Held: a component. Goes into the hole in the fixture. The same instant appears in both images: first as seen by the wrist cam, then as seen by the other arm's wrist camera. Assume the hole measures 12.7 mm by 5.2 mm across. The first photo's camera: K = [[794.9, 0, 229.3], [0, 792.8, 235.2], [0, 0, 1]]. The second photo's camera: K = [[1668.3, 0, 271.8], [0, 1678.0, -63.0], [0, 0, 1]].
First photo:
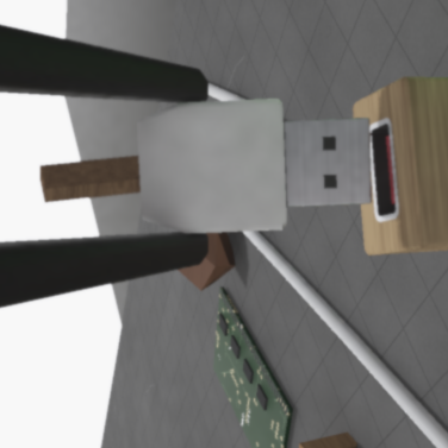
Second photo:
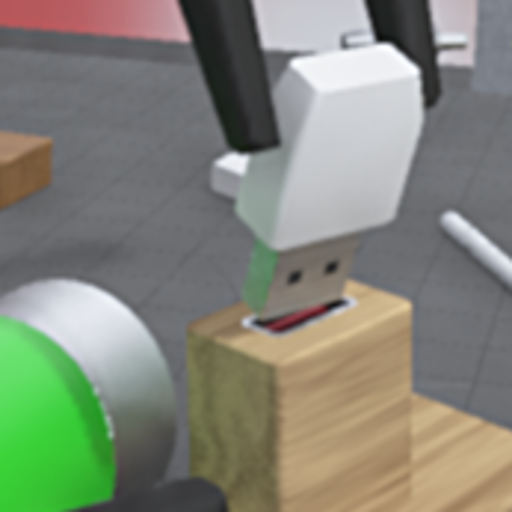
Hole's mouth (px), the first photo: (383, 170)
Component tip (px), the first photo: (368, 160)
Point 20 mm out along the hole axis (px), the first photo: (251, 173)
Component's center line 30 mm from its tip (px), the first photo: (157, 169)
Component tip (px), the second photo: (291, 299)
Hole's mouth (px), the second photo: (300, 312)
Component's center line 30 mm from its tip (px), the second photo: (351, 83)
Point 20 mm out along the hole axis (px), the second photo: (298, 148)
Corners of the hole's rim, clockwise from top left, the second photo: (246, 322), (320, 291), (353, 302), (278, 335)
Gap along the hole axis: 2.1 mm
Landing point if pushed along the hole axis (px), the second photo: (291, 316)
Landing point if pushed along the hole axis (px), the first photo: (382, 160)
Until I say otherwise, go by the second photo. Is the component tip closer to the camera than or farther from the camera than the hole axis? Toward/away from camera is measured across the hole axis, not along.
Closer
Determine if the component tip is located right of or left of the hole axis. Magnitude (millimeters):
Left, 1.0 mm
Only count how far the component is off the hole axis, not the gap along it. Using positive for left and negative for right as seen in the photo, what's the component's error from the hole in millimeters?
+1.0 mm
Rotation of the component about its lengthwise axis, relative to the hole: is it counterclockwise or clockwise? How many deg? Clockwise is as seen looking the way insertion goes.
Clockwise, 10°
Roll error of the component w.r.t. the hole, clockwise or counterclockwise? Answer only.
Clockwise
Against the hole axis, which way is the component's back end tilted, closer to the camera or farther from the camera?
Closer
